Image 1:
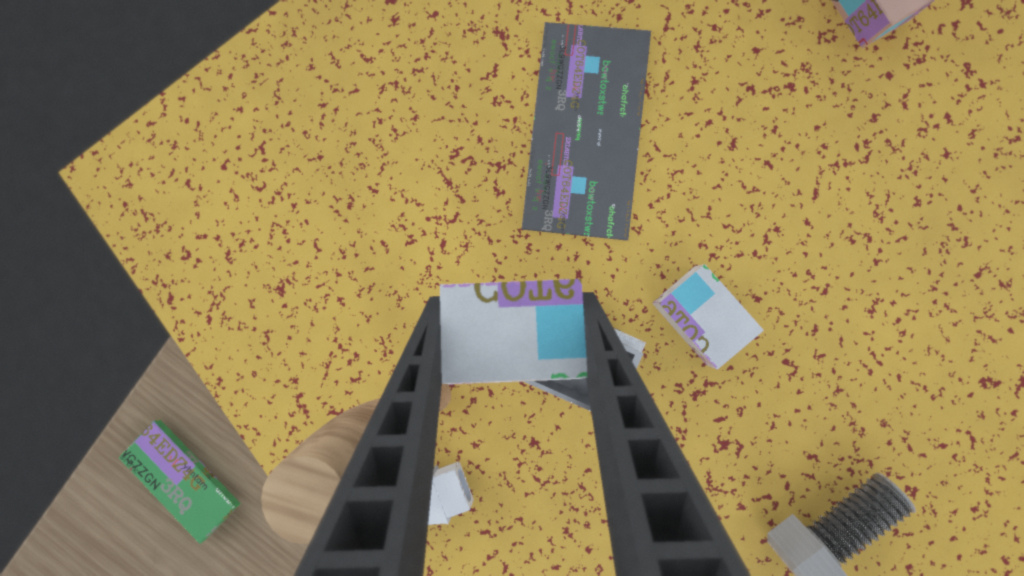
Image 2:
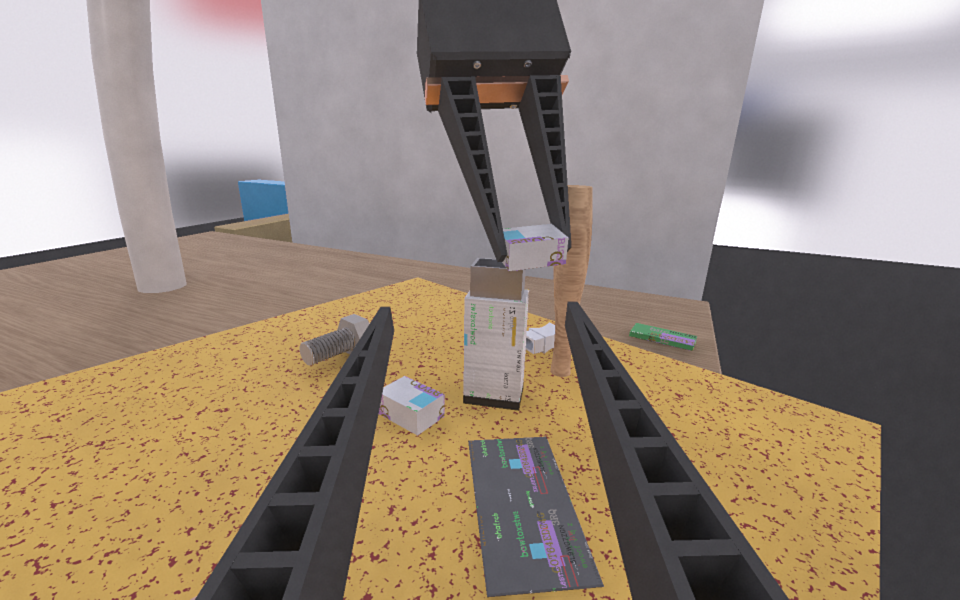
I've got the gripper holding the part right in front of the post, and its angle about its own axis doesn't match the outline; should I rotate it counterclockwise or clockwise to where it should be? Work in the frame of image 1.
Rotate it 26° clockwise.
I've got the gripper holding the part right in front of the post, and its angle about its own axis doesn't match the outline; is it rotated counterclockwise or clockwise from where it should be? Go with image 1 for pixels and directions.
It's rotated 26° counterclockwise from where it should be.
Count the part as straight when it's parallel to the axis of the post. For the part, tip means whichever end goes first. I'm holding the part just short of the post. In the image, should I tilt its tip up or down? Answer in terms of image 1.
Up
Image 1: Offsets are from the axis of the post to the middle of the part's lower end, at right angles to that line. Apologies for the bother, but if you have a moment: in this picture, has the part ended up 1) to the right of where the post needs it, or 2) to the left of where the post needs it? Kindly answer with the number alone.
2
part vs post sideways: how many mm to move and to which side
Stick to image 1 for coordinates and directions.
18.1 mm, right
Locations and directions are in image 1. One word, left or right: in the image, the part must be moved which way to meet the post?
right
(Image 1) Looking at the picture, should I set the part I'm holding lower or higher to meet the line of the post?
lower
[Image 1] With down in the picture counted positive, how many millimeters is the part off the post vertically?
-8.2 mm
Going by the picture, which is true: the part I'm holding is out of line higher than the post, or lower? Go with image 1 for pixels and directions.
higher
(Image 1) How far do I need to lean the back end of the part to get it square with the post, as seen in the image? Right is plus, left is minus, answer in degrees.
-4°
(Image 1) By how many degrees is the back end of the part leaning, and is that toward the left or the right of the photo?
4°, toward the right.
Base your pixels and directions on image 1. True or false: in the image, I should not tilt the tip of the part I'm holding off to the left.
True
